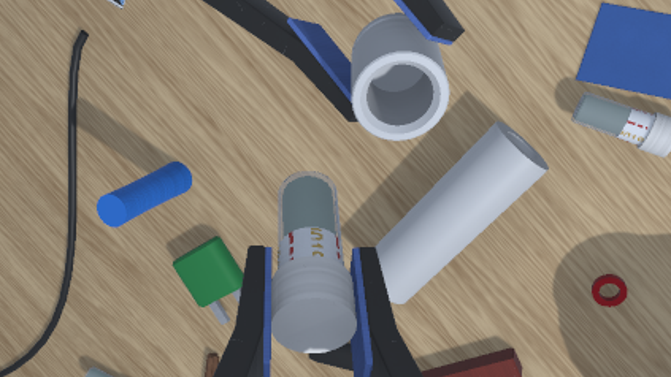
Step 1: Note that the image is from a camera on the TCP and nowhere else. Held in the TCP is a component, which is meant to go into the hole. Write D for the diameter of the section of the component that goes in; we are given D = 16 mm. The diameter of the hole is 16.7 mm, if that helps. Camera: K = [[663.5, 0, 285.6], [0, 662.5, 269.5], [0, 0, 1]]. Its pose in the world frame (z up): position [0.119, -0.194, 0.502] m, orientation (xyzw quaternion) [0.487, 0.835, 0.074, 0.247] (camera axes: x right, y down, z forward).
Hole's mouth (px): [400, 98]
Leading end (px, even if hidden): [307, 192]
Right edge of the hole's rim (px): [434, 97]
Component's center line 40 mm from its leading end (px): [312, 300]
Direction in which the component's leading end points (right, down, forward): [-0.01, -0.71, 0.71]
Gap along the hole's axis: 4.1 mm
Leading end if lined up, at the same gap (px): [401, 106]
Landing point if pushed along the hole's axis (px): [308, 183]
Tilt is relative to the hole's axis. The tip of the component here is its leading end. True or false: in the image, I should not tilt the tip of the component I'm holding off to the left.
True
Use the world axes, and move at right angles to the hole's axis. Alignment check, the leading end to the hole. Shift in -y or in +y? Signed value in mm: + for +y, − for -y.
11.4
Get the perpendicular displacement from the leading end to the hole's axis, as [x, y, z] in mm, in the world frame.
[-32.7, 11.4, 1.5]
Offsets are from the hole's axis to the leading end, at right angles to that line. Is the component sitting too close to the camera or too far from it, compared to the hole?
Too far
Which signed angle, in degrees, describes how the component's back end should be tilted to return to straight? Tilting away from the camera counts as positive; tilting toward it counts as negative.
-4.5°
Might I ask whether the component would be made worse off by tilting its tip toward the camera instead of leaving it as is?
Yes
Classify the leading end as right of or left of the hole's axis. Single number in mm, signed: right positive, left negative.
-24.2
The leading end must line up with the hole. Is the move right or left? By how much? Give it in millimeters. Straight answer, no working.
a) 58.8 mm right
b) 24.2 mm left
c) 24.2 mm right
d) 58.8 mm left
c
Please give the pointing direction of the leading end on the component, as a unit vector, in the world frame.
[-0.20, -0.45, -0.87]
